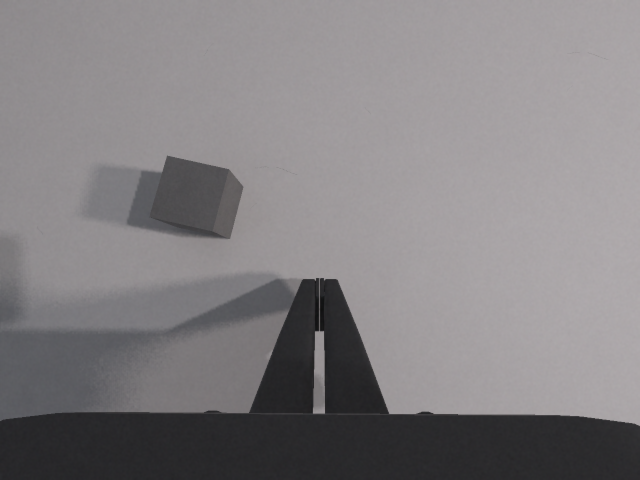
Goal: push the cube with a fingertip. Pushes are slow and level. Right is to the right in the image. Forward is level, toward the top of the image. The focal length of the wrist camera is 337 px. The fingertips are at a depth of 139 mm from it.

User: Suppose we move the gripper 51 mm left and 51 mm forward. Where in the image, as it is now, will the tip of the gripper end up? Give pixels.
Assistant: (202, 175)

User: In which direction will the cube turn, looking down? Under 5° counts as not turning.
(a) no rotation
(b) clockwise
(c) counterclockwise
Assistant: c

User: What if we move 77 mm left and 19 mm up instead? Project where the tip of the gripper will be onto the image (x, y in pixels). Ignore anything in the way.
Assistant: (104, 296)

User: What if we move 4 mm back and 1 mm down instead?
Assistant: (319, 304)
